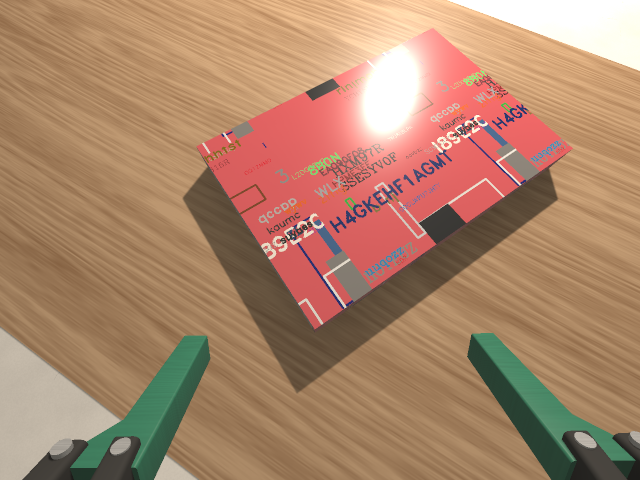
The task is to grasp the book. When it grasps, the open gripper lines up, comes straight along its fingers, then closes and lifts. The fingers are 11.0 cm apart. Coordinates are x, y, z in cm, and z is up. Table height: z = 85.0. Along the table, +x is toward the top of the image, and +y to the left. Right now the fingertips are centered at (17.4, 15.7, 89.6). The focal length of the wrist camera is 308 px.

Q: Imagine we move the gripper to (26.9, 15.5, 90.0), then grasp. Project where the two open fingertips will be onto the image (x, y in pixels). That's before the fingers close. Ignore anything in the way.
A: (234, 153) and (445, 153)

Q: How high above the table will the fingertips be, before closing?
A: 5.0 cm

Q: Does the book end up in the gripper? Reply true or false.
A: false

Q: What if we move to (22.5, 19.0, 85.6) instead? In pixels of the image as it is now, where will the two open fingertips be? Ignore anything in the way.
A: (186, 260) and (370, 259)
